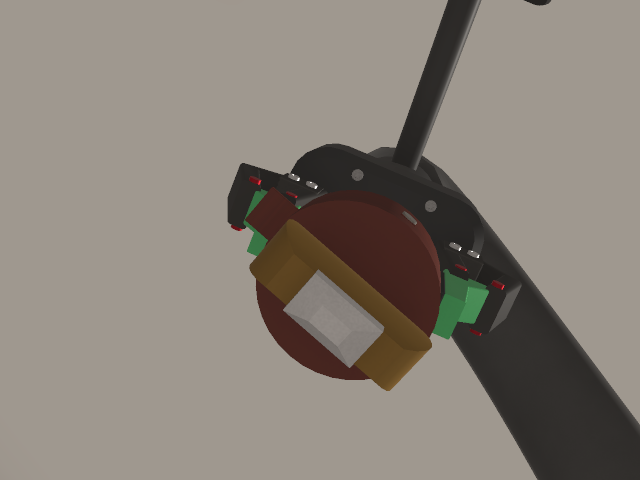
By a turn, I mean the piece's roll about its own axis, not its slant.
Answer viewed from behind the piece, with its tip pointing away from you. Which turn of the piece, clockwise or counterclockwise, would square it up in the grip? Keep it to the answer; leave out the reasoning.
Clockwise
